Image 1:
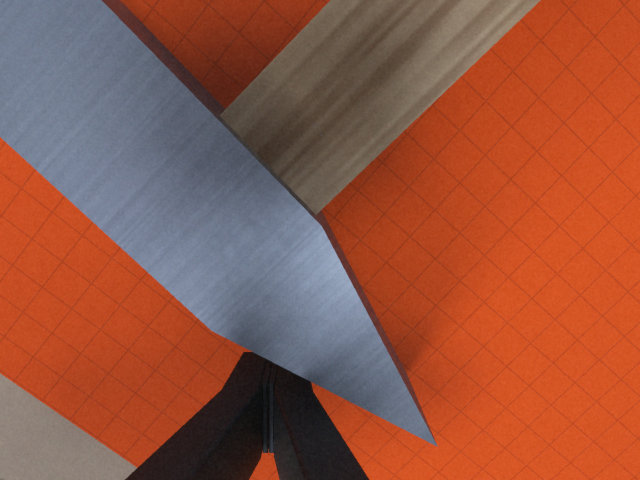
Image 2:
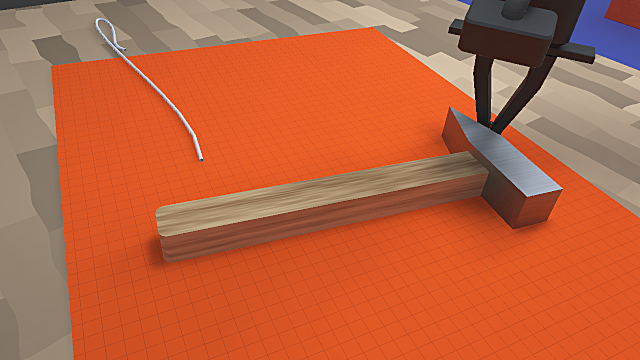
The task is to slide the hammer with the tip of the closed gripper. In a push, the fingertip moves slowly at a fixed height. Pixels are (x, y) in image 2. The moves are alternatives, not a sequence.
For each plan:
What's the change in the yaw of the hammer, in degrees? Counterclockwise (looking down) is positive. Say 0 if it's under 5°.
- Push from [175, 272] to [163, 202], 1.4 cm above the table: -13
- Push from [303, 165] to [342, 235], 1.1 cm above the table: 24
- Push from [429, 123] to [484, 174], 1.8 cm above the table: 0
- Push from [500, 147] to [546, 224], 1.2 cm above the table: -12
